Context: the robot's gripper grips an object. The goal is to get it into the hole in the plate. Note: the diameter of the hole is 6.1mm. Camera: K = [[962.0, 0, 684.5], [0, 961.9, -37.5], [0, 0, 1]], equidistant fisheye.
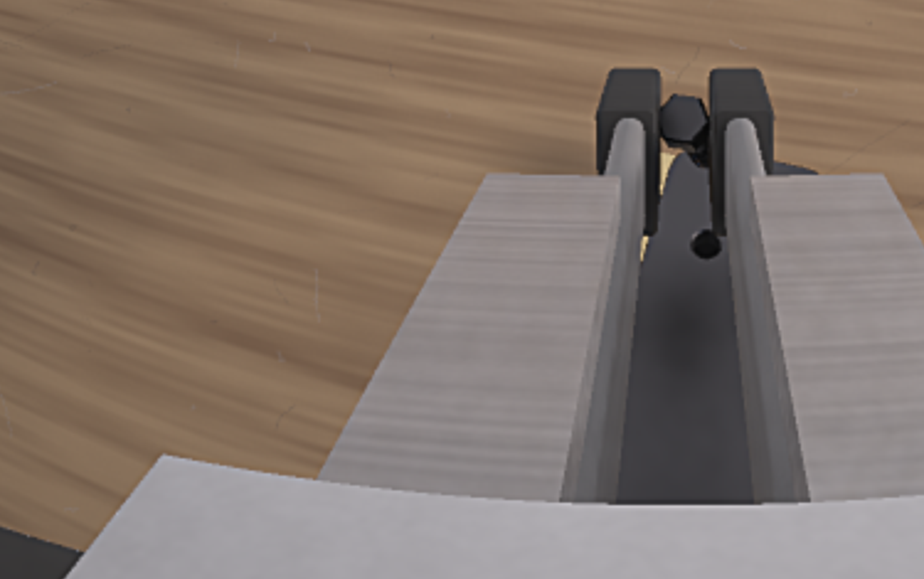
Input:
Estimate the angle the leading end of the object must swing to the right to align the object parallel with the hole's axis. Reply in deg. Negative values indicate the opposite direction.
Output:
-9
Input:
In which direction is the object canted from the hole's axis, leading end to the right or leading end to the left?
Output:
Right
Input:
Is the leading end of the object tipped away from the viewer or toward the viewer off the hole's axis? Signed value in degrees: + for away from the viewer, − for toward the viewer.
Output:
12
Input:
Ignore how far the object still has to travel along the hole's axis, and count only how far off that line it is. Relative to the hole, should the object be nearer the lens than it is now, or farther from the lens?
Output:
Nearer
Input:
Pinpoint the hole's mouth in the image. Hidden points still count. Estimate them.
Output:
(706, 244)
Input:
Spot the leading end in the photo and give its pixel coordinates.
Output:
(705, 156)
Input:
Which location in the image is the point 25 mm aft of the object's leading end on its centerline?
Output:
(681, 118)
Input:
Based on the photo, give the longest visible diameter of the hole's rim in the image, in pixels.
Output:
29 px
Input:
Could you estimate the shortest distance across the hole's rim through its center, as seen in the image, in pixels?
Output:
26 px
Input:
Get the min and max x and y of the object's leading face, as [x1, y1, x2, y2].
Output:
[691, 143, 718, 169]
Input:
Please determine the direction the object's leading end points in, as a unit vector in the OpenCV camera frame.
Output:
[0.16, 0.42, 0.89]
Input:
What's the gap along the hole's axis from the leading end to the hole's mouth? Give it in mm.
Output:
36 mm
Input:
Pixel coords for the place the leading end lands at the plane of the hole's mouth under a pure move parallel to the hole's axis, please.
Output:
(701, 227)
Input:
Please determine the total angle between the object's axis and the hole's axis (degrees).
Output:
15°
